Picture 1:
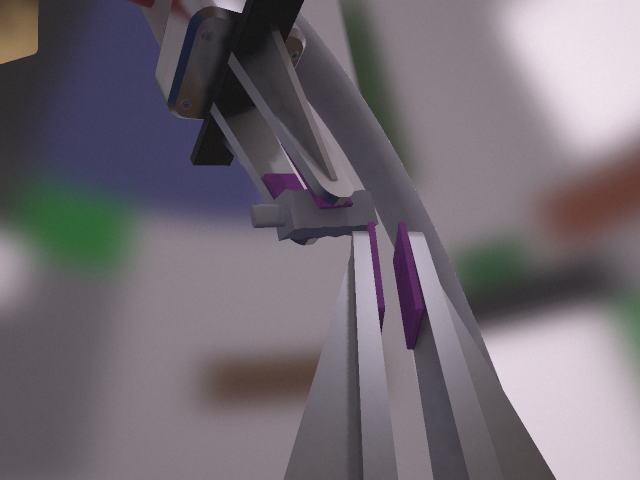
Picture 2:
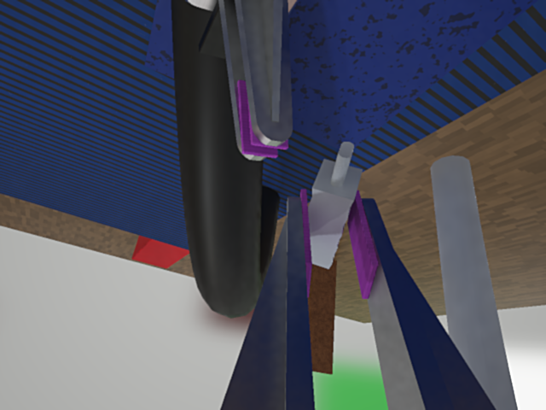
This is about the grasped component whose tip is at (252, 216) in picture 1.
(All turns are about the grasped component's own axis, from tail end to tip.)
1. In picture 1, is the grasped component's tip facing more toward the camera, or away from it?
Toward
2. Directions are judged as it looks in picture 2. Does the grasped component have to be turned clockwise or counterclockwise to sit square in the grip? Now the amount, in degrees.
18.3 degrees counterclockwise
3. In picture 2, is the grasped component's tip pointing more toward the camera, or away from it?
Toward
